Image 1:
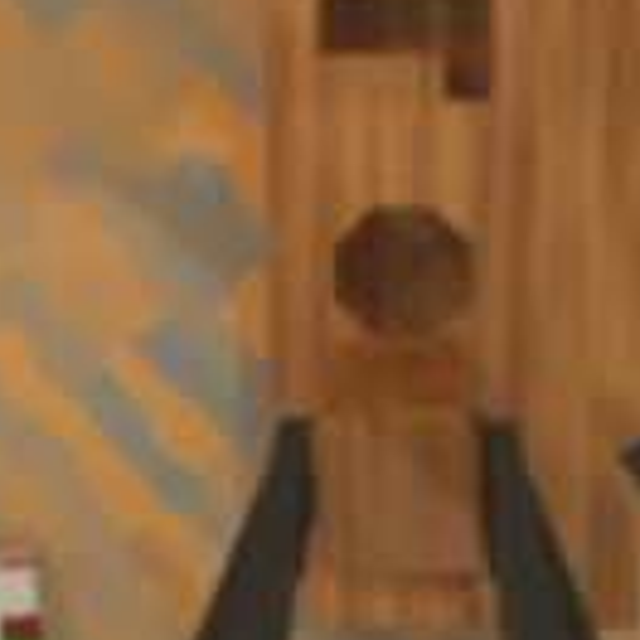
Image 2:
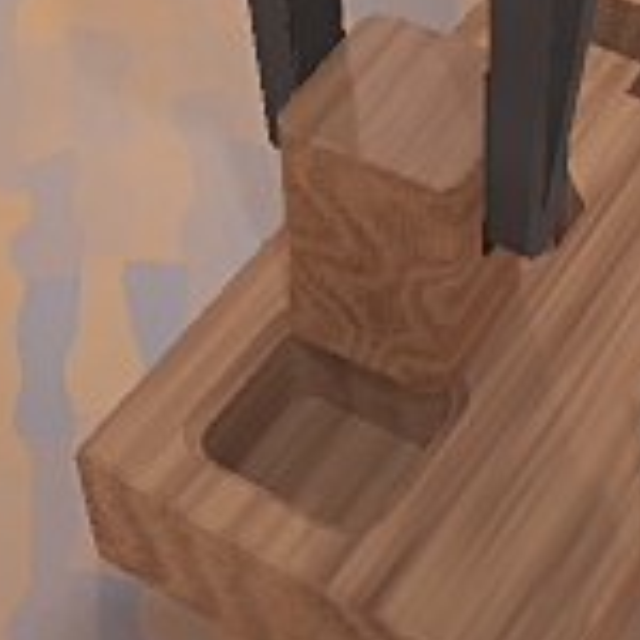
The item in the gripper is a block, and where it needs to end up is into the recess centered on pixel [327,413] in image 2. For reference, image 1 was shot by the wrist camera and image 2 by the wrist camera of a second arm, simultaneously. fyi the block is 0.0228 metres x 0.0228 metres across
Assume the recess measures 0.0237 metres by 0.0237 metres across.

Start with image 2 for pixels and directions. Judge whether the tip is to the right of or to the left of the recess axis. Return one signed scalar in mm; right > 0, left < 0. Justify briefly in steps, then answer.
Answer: Tip at [406, 303], recess at [327, 413]
Gap along the axis ≈ 0.2 mm
Pushed straight in, it lands at [406, 304]
Its miss has a component of 78.5 px right
Scale that way ≈ 8.24 px/mm
Offset = 78.5 / 8.24 = 9.5 mm
So: +9.5
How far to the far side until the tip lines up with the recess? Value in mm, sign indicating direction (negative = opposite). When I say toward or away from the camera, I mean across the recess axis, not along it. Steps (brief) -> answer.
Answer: Image 2: tip at [406, 303], recess at [327, 413]
Image 1: tip at [398, 404], recess at [402, 515]
Let g be the gap along the axis, d the offset away from image 2's camera, and s the offset to the right in image 2
s ≈ 9.5 mm
In image 2 it looks 13.5 mm out along the axis: 0.59 g + 0.8 d - 0.03 s = 13.5
In image 1 it looks -17.5 mm out along the axis: 0.43 g - 0.77 d - 0.46 s = -17.5
Solving: g = 0.1 mm, d = 17.1 mm
So: -17.1
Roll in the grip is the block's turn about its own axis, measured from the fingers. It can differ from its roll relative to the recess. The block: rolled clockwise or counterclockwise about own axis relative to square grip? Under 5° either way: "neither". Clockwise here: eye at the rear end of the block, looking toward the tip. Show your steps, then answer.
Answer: Across its tip, its midline runs from [327, 270] to [487, 337]
Square in the fingers, that would run from [329, 268] to [485, 339]
So it's rolled about 2° counterclockwise
So: neither
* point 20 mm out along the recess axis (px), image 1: [403, 575]
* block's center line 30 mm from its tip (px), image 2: [409, 128]
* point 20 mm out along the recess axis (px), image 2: [324, 305]
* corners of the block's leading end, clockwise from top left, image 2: [371, 213], [527, 276], [444, 402], [280, 330]
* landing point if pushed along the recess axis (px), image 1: [398, 404]
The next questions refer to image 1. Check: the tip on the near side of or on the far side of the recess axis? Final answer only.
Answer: near side
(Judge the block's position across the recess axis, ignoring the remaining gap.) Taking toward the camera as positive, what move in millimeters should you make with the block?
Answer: -19.5 mm
